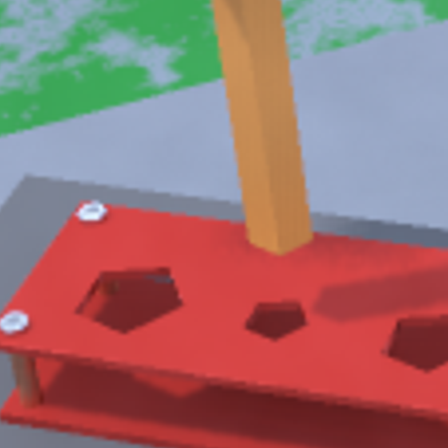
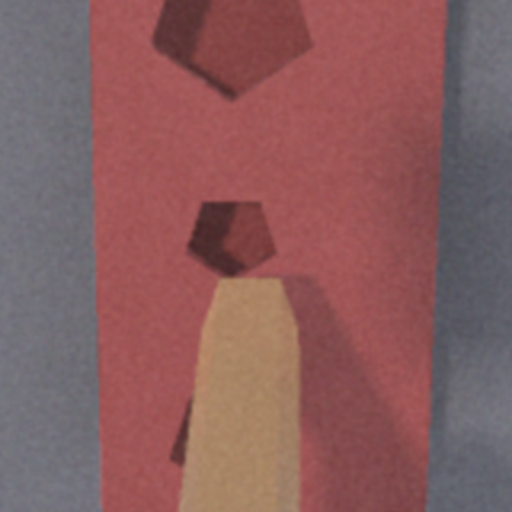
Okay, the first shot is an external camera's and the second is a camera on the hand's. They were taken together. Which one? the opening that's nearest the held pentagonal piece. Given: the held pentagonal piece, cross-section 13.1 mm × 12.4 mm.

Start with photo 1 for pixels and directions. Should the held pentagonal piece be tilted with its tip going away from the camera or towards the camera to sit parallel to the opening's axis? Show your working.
If it were straight, the held pentagonal piece would be seen about 54° from end-on
It's seen about 51° from end-on
Its back end leans 54 - 51 = 3° towards the camera, so its tip points away from the camera
Final answer: Towards
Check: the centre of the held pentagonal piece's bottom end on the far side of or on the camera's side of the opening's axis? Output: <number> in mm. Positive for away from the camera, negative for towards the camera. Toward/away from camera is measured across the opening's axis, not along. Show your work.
Photo 1: tip at [281, 234], opening at [276, 319]
Photo 2: tip at [250, 315], opening at [231, 239]
Let g be the gap along the axis, d the offset away from photo 1's camera, and s the offset to the right in photo 1
s ≈ 3.7 mm
In photo 1 it looks 17.0 mm out along the axis: 0.79 g + 0.61 d = 17.0
In photo 2 it looks 2.6 mm across the axis (right is positive): 0.89 d + 0.46 s = 2.6
Solving: g = 20.7 mm, d = 1.0 mm
Final answer: +1.0
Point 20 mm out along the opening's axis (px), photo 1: [264, 242]
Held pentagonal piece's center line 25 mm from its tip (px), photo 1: [267, 137]
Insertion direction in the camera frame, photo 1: [0.11, 0.80, 0.59]
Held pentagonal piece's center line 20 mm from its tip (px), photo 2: [245, 389]
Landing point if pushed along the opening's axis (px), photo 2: [248, 256]
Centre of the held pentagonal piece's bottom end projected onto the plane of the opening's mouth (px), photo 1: [293, 313]
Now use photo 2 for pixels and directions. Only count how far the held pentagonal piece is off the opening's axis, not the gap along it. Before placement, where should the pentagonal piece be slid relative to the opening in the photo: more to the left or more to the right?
It should be slid more to the left.
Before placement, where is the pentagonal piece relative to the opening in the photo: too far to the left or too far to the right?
It's too far to the right.
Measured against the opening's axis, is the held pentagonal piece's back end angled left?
Yes
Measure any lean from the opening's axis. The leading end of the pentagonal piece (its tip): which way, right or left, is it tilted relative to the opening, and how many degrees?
Right, 2°
